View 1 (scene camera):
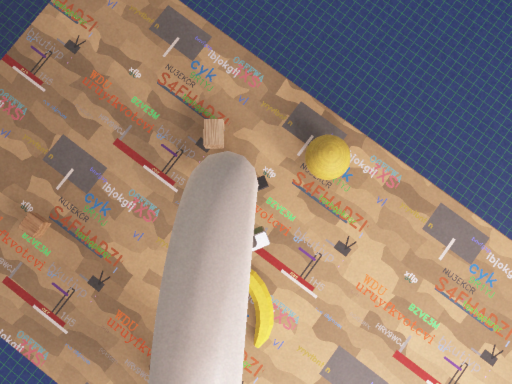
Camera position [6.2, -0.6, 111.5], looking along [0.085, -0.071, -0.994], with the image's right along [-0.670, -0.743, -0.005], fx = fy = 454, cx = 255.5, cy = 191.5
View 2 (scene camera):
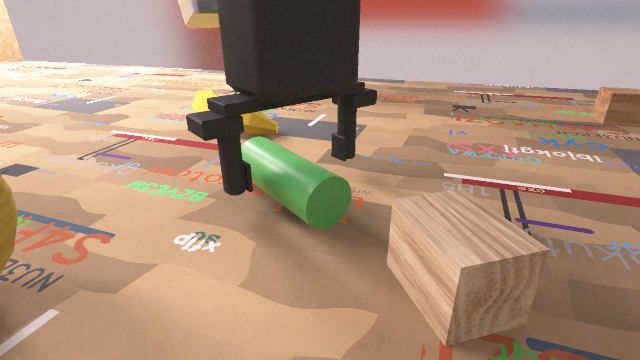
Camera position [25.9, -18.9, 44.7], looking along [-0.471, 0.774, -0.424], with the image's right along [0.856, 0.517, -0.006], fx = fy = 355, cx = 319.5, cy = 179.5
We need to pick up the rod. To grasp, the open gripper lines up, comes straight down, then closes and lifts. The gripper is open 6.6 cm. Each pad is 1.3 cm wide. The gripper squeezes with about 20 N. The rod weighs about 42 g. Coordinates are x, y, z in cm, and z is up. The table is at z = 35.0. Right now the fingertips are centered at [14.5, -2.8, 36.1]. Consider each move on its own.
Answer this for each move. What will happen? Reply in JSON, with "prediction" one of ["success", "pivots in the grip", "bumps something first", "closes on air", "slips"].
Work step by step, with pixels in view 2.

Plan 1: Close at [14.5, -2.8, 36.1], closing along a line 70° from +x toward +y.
Open fingertips: [247, 187] and [337, 159]
Their height above the table: 1.1 cm
Way in: clear.
The fingers overlap it by 1.8 cm from their tips.
Width at the pads: 2.8 cm
Once gripped, the pads press on it about 5° from head-on.
Weight: about 42 g
Center of mass: [288, 177], 1.0 cm horizontally from the middle of where it's gripped
The pads can hold that.
Answer: {"prediction": "success"}

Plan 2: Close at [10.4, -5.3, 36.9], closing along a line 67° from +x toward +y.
Open fingertips: [158, 172] and [265, 147]
Their height above the table: 1.9 cm
Way in: a finger hits the rod at [270, 140].
Answer: {"prediction": "bumps something first"}
